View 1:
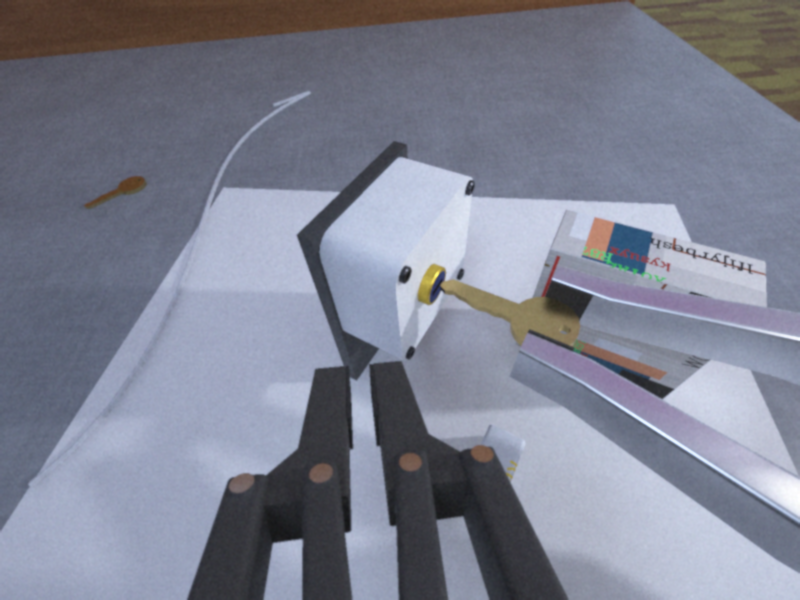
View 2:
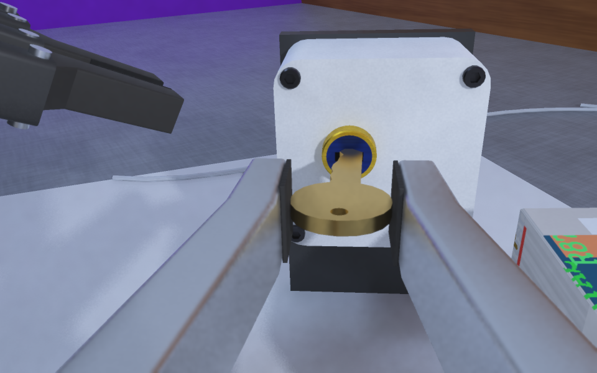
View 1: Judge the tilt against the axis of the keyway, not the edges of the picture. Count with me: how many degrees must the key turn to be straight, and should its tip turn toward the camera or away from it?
6 degrees, toward the camera.
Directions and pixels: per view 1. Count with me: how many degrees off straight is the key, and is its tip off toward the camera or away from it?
6 degrees, away from the camera.
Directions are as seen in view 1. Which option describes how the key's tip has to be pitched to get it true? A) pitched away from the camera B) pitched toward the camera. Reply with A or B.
B
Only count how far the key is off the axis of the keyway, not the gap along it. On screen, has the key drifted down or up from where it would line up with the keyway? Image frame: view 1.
Up
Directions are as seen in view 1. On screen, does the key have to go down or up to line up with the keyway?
Down
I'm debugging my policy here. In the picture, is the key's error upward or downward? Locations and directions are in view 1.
Upward
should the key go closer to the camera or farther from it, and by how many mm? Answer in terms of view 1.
farther from the camera, 1.8 mm
